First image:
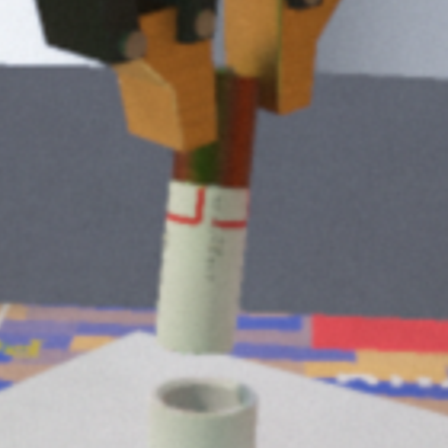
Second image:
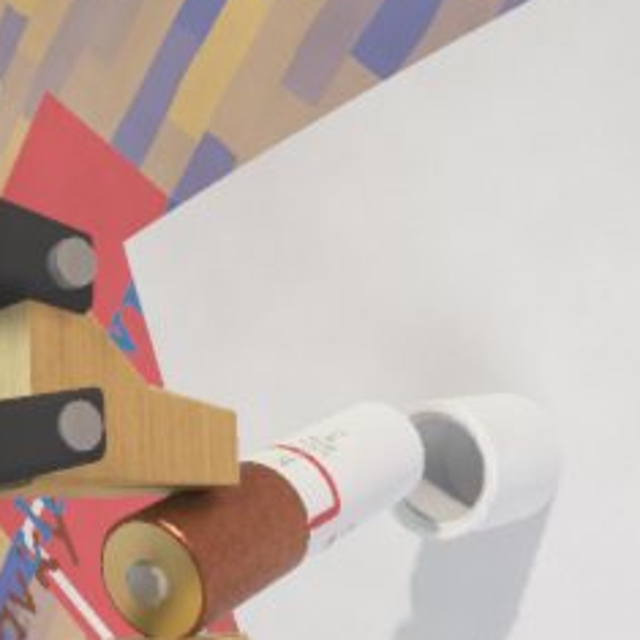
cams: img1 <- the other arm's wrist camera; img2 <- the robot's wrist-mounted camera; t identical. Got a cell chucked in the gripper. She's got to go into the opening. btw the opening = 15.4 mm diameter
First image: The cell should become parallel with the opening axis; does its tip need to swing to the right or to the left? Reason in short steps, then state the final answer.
Tip at (194, 347)
50 mm back along its center line: (221, 72)
If it were straight, that would be at (200, 76)
The difference has a component of 21.4 px to the right
At about 5.73 px/mm, that's 21.4 / 5.73 = 3.7 mm
Its tail end leans asin(3.7 / 50) = 4° that way, so its tip points to the left
Final answer: right

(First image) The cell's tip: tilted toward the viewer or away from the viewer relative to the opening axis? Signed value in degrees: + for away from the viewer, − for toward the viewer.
-10

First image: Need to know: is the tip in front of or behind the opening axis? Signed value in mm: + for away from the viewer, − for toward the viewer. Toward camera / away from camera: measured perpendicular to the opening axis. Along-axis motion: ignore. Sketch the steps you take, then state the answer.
The first image: tip at (194, 347), opening at (202, 394)
The second image: tip at (378, 452), opening at (433, 471)
Let g be the gap along the axis, d the offset away from the first image's camera, and s the offset to the right in the first image
s ≈ -1.8 mm
In the first image it looks 8.4 mm out along the axis: 0.93 g + 0.38 d = 8.4
In the second image it looks 6.8 mm out along the axis: 0.54 g - 0.56 d + 0.63 s = 6.8
Solving: g = 10.6 mm, d = -3.9 mm
Final answer: -3.9
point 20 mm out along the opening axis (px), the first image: (205, 292)
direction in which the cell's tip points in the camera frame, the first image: [-0.10, 0.97, 0.21]
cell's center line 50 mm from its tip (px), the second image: (150, 581)
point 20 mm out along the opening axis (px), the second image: (352, 488)
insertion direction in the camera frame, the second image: [0.57, -0.18, 0.80]
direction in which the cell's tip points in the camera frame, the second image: [0.47, -0.35, 0.81]
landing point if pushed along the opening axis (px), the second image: (419, 445)
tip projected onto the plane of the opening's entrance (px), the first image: (193, 402)

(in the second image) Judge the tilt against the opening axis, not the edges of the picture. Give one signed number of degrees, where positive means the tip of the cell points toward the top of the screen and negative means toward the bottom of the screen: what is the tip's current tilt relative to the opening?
10

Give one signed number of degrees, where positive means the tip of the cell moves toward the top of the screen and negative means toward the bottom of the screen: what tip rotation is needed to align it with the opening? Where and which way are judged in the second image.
-10
